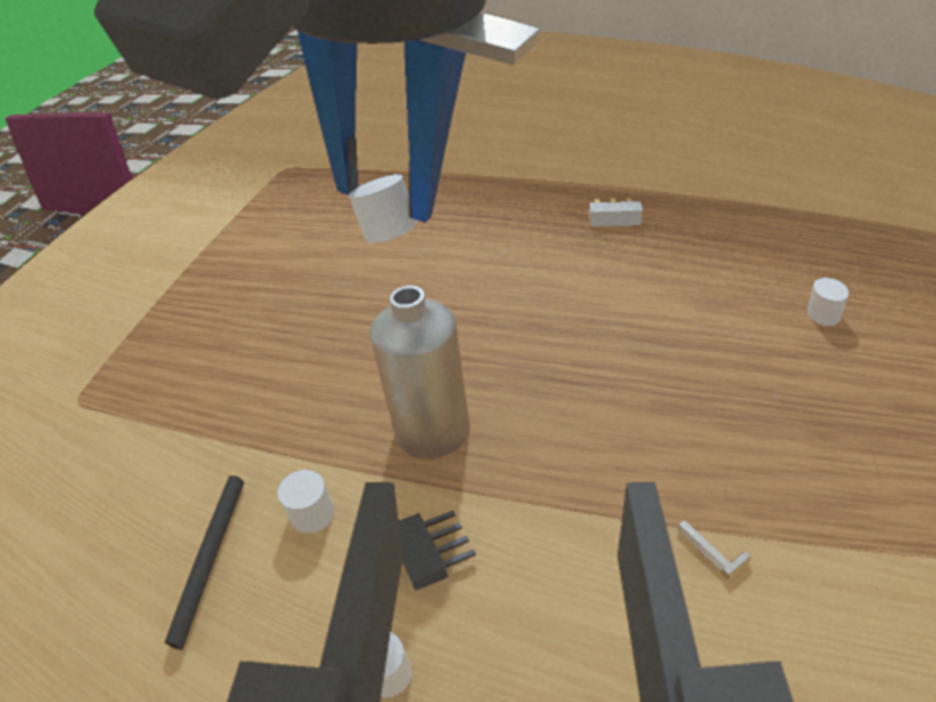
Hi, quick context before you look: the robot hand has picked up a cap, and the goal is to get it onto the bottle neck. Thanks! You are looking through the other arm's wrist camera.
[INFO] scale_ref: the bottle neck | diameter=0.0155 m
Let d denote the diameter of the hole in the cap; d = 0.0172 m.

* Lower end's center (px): (391, 230)
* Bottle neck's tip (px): (406, 296)
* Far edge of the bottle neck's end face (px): (405, 286)
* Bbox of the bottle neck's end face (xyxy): [389, 285, 424, 307]
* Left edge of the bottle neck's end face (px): (389, 299)
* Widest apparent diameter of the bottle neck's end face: 35 px
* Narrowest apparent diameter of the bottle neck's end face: 21 px
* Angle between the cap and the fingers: 30 deg
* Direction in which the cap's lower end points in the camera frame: [0.27, 0.83, 0.48]
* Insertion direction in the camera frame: [0.05, 0.72, 0.69]
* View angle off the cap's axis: 75 deg
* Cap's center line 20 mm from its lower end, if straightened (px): (384, 189)
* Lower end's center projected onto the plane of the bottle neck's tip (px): (403, 294)
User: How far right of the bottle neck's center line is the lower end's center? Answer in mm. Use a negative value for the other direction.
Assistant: -1.5
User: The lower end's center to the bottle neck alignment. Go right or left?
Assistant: Right
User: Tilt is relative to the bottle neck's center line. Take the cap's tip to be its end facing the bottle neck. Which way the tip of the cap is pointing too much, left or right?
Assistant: It points too much to the right.
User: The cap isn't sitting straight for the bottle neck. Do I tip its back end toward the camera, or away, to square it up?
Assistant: Toward
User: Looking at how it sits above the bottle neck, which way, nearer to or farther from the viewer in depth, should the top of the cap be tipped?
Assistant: Toward the viewer
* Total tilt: 18 deg
